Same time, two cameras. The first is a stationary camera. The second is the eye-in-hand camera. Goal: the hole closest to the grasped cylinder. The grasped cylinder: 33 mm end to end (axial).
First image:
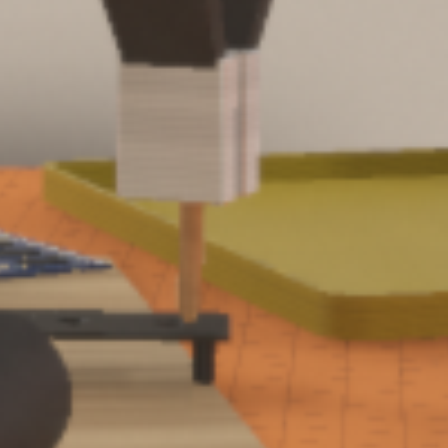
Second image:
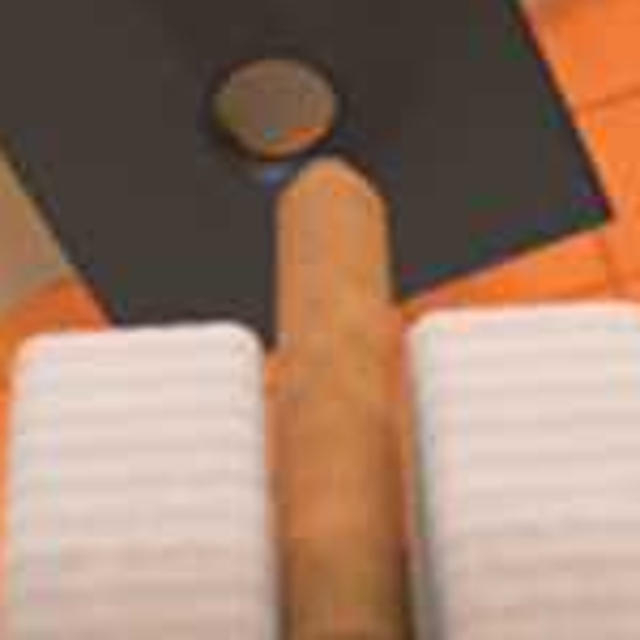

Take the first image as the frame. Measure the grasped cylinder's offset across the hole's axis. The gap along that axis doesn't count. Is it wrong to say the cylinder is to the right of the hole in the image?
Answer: No
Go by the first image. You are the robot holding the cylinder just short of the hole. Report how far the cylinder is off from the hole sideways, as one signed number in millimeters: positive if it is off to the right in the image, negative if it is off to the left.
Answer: +4.1 mm
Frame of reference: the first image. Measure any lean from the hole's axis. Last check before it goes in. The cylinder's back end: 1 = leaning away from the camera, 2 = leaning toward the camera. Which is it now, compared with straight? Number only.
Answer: 2
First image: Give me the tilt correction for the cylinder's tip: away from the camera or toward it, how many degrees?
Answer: Toward the camera, 1.9°
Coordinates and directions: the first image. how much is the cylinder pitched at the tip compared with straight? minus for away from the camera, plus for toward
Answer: -1.9°
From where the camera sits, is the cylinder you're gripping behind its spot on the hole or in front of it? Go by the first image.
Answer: Behind
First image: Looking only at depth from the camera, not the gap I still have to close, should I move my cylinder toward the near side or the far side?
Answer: Toward the near side.
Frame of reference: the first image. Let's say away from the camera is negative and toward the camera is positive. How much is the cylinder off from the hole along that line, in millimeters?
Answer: -0.9 mm
